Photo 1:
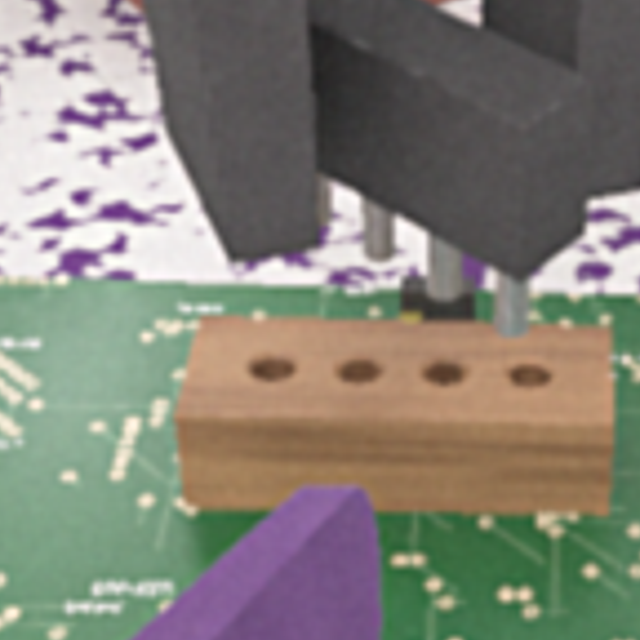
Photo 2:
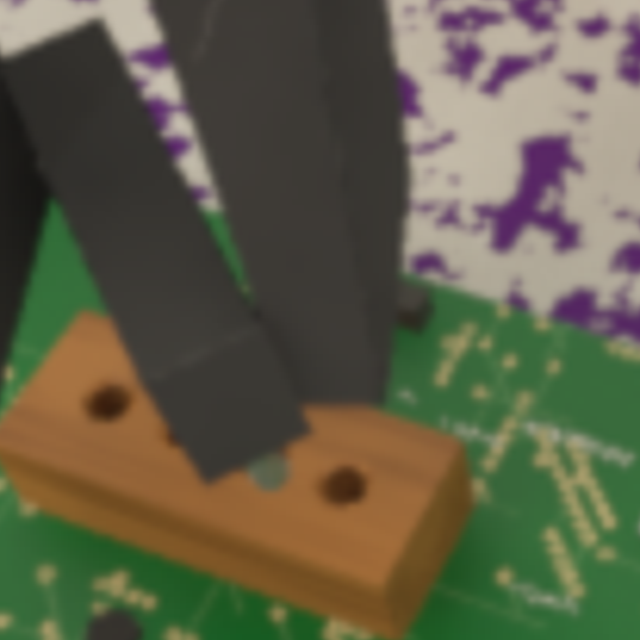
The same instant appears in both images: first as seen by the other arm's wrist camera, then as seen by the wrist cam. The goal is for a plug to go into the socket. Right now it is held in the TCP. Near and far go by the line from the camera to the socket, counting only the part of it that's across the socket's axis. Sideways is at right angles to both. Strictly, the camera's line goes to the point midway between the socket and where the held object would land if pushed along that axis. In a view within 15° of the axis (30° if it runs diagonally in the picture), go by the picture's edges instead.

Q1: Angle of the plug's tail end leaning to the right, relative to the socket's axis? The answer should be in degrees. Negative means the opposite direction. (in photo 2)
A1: -4
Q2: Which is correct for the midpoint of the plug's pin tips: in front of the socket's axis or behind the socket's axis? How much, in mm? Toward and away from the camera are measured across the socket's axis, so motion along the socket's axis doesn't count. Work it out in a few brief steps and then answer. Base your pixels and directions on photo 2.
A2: Photo 2: lower end at [218, 365], socket at [224, 440]
Photo 1: lower end at [412, 271], socket at [402, 369]
Let g be the gap along the axis, d the offset away from photo 2's camera, and s the offset to the right in photo 2
s ≈ 1.9 mm
In photo 2 it looks 6.2 mm out along the axis: 0.58 g + 0.81 d - 0.01 s = 6.2
In photo 1 it looks 9.0 mm out along the axis: 0.8 g + 0.43 d + 0.41 s = 9.0
Solving: g = 10.0 mm, d = 0.5 mm
=> 0.5 mm behind
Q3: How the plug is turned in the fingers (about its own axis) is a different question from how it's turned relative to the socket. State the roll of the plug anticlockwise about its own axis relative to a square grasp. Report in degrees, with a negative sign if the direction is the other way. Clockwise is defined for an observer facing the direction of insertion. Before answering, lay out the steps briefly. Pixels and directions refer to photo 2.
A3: Across its lower end, its midline runs from [200, 373] to [235, 356]
Square in the fingers, that would run from [199, 365] to [236, 364]
So it's rolled about 29° anticlockwise
=> 29
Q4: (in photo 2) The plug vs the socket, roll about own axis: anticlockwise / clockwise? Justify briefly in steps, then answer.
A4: Across its lower end, its midline runs from [200, 373] to [235, 356]
Matched to the socket, that would run from [208, 380] to [227, 349]
So it's rolled about 39° clockwise
=> clockwise
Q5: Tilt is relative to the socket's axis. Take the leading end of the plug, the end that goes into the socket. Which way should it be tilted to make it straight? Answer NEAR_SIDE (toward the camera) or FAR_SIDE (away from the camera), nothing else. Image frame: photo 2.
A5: NEAR_SIDE
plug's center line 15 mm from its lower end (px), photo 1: [408, 137]
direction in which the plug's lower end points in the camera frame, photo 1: [-0.09, 0.74, 0.66]
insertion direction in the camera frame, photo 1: [-0.08, 0.80, 0.59]
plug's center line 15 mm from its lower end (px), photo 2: [165, 269]
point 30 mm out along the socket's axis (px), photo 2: [135, 227]
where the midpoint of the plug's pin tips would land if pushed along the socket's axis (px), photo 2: [243, 428]
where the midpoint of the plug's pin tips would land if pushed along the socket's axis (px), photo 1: [413, 358]
